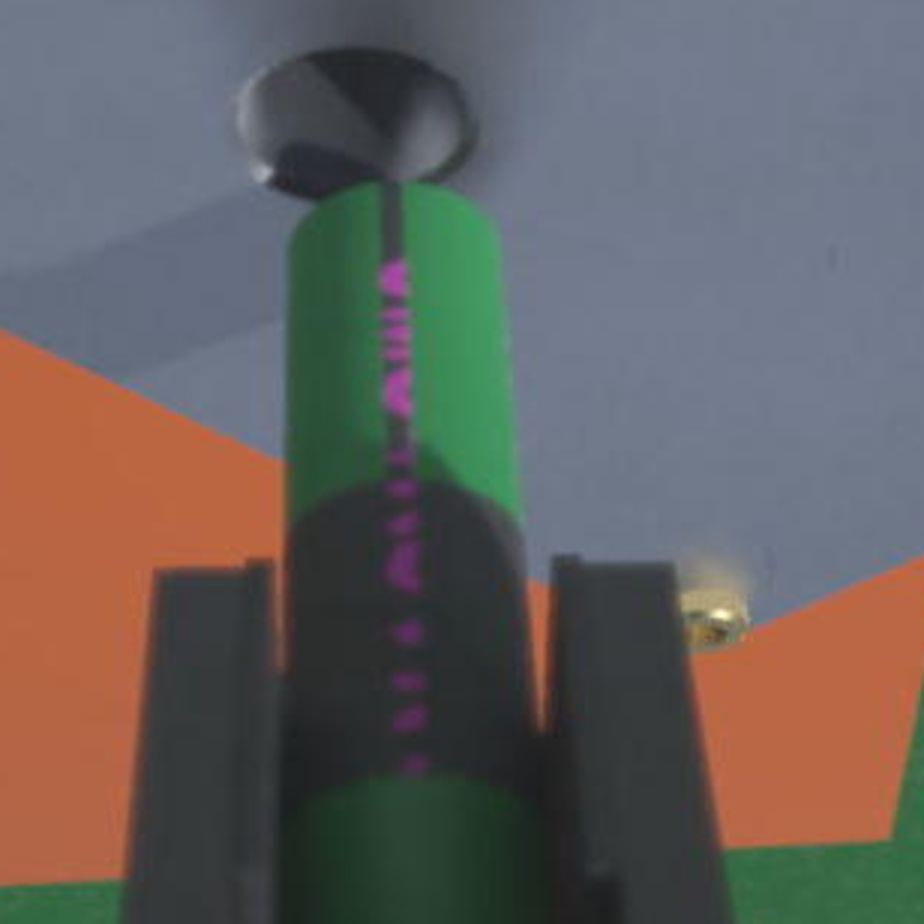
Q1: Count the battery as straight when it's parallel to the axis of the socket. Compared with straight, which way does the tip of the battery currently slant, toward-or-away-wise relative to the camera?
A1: Away from the camera
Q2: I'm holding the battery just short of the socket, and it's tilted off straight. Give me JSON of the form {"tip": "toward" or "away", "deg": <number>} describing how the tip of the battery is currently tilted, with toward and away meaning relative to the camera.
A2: {"tip": "away", "deg": 7}
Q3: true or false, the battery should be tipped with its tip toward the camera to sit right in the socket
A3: true
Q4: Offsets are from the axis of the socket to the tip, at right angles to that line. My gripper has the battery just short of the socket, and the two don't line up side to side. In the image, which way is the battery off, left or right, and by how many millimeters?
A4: Right, 2 mm
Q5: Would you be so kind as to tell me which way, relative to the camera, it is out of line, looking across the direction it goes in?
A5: Away from the camera
